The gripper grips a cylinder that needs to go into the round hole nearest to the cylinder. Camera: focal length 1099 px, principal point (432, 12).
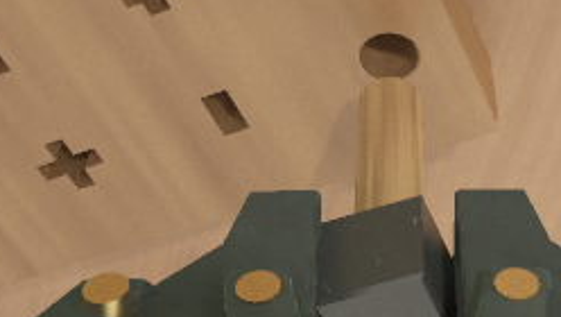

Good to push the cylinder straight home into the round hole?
Yes. It's lined up and straight, so slide it straight in.
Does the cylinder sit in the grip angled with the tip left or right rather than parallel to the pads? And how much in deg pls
right, 0.4°
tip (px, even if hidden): (389, 99)
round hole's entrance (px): (389, 58)
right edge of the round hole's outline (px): (418, 58)
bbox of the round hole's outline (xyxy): [359, 34, 418, 82]
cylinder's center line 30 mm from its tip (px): (388, 255)
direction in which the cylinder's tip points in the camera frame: [-0.03, -0.55, 0.83]
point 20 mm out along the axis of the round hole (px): (389, 147)
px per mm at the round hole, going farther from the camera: 5.4
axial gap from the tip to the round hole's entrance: 9.7 mm
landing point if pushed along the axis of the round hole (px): (389, 58)
